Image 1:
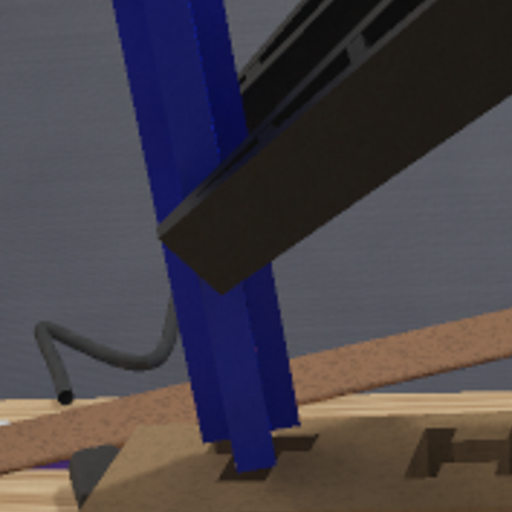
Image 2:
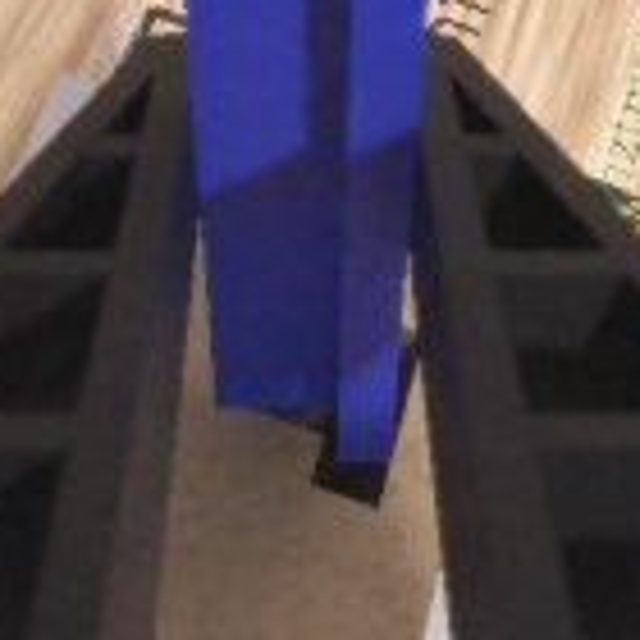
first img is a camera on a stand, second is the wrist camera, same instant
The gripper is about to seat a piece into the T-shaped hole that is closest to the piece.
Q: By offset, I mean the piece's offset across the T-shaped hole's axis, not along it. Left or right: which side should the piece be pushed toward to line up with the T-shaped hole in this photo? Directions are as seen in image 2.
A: right
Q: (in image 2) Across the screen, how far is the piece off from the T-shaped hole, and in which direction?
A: 2 mm to the left
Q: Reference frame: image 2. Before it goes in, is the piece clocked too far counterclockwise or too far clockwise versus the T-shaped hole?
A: counterclockwise
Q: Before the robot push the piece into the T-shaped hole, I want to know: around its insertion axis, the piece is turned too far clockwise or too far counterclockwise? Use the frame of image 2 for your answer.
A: Too far counterclockwise
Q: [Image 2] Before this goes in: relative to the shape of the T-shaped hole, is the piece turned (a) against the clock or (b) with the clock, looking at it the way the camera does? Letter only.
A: a
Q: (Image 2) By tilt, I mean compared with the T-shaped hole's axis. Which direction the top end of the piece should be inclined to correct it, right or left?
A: It should be inclined to the right.
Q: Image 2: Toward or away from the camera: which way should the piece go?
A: Away from the camera
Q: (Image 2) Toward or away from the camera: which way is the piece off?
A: Toward the camera
